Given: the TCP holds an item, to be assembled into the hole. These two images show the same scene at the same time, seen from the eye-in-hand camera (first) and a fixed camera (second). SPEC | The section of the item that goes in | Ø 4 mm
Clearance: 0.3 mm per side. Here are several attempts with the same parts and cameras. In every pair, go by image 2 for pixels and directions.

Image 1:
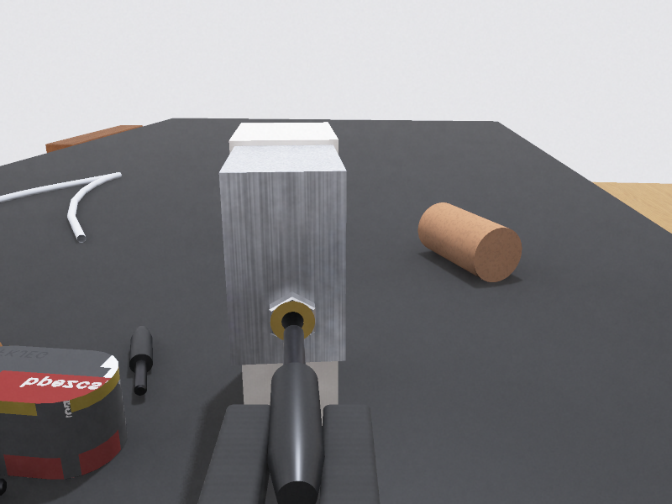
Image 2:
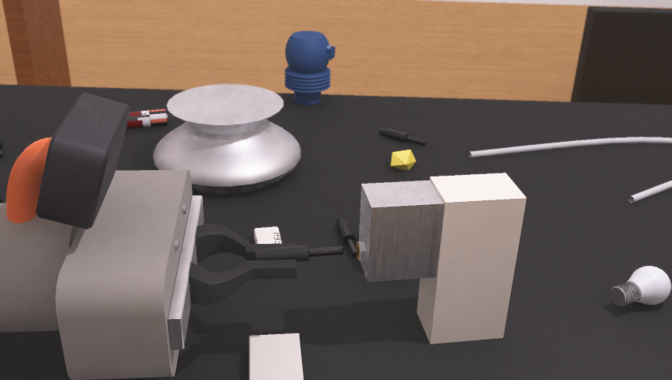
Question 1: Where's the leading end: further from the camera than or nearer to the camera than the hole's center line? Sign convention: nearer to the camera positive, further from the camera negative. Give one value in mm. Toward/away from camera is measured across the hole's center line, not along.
0.8
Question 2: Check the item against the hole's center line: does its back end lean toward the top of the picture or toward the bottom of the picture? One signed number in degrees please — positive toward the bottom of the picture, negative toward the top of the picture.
1
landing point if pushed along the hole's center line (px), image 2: (358, 249)
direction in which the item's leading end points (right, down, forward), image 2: [0.99, -0.07, 0.15]

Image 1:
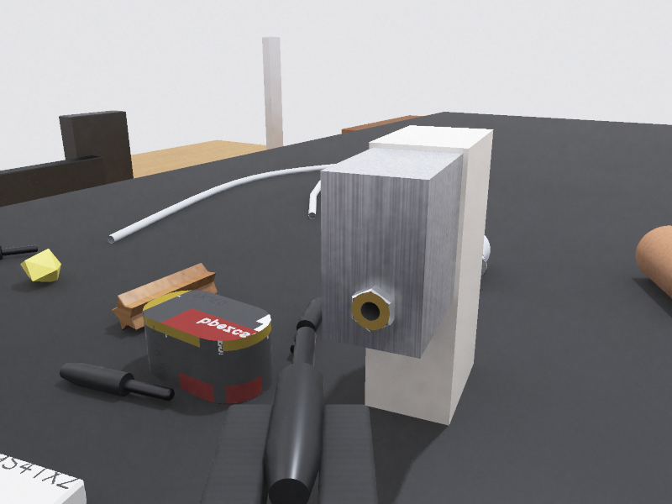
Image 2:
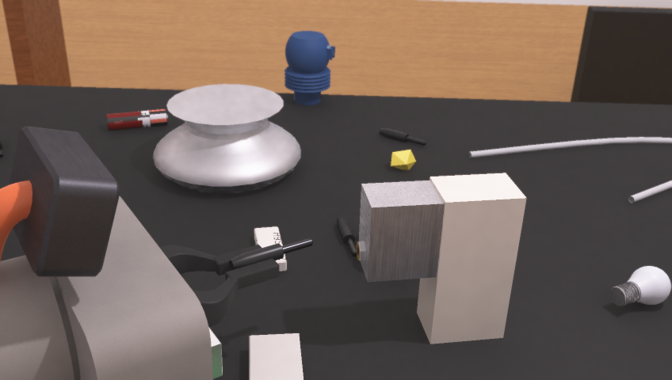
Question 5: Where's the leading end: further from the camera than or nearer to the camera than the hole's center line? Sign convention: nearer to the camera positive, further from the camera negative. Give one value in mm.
-2.2
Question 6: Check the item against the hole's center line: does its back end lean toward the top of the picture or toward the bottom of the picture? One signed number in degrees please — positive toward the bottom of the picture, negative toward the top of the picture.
12
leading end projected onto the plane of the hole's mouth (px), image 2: (356, 238)
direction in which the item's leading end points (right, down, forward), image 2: [0.84, -0.22, 0.49]

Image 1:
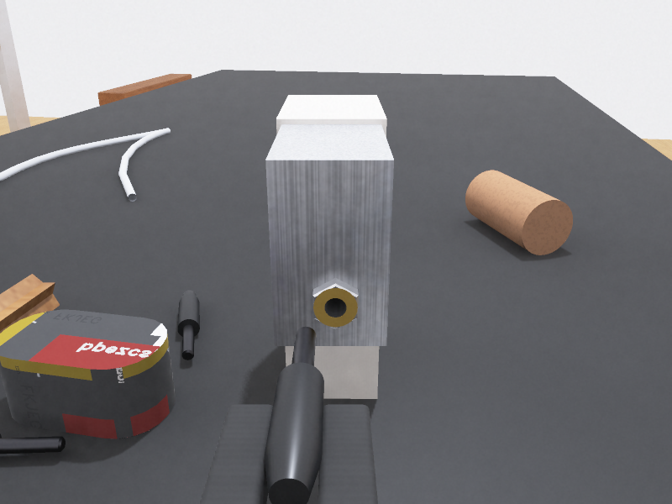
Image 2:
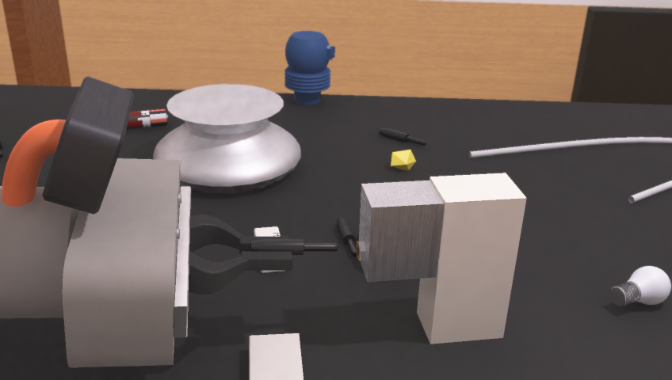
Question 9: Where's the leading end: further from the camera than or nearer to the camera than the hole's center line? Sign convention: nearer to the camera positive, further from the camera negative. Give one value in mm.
-5.3
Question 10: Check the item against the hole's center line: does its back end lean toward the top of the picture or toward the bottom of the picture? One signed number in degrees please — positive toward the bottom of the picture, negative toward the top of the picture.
-4
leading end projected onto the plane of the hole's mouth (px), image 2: (355, 246)
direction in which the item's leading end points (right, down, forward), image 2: [0.98, 0.02, 0.19]

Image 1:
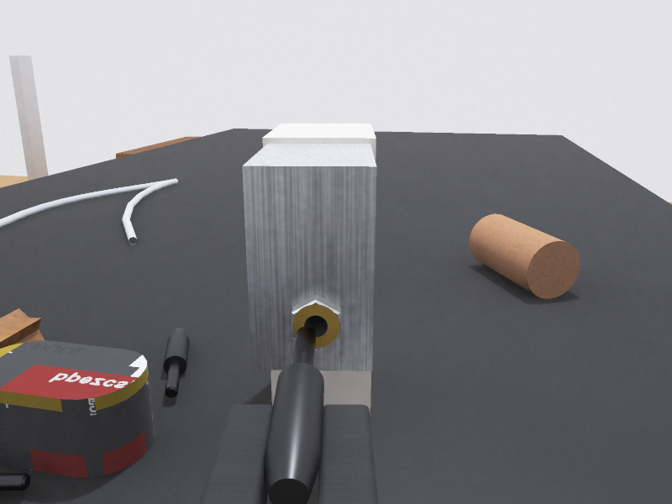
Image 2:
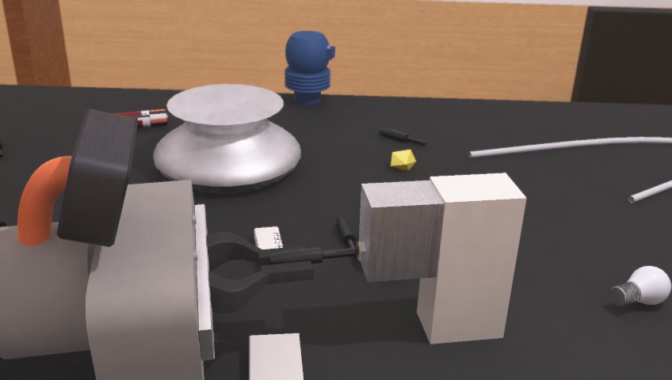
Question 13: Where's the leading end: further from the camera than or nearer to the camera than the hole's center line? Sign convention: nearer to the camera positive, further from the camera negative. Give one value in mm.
-2.4
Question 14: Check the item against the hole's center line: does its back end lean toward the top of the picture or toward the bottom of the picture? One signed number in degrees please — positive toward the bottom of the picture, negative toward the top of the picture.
2
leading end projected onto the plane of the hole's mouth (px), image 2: (357, 251)
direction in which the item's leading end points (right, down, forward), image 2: [0.98, -0.08, 0.17]

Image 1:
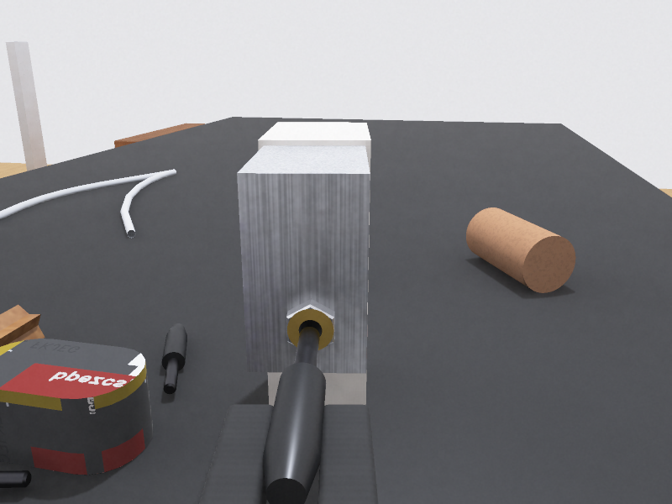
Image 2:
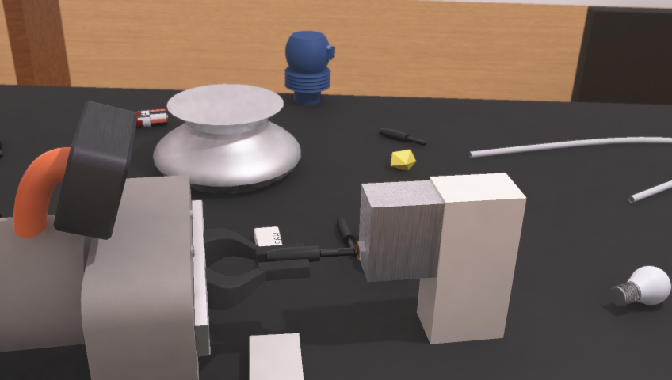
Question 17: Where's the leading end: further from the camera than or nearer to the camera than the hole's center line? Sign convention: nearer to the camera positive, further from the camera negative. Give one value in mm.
0.0
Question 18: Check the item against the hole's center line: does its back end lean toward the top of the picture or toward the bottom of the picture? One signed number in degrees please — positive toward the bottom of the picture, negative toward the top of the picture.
0
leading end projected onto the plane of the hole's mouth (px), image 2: (358, 251)
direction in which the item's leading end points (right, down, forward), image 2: [0.99, -0.05, 0.15]
